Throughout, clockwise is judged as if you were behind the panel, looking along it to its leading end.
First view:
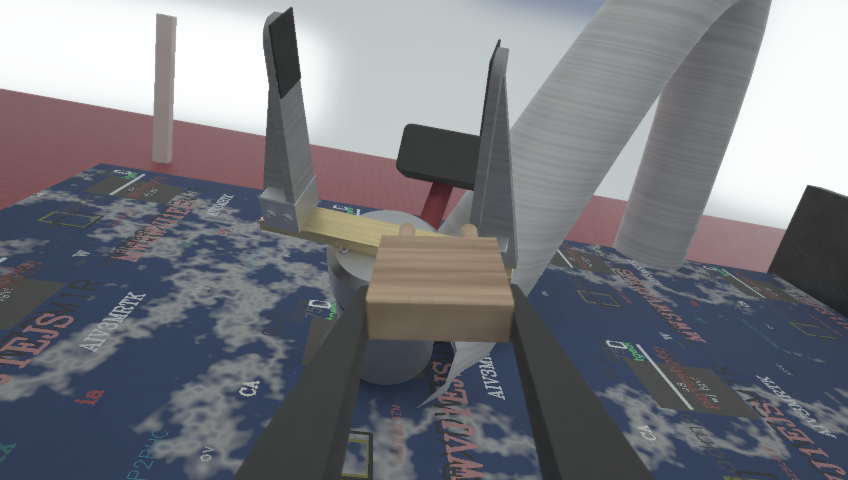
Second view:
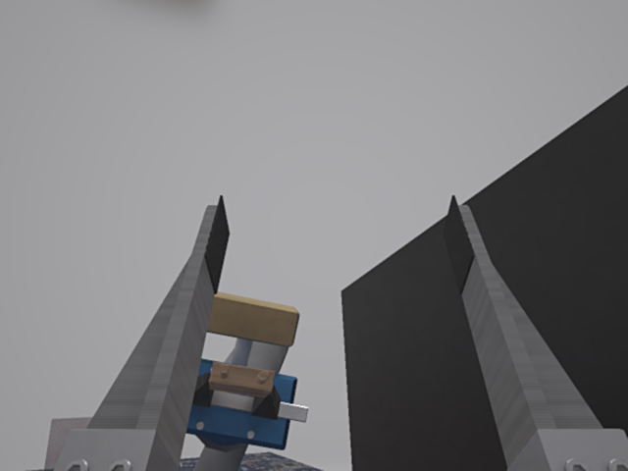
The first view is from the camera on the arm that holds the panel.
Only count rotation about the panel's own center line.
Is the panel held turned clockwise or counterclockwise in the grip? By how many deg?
2° clockwise
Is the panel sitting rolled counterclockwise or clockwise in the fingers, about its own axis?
clockwise
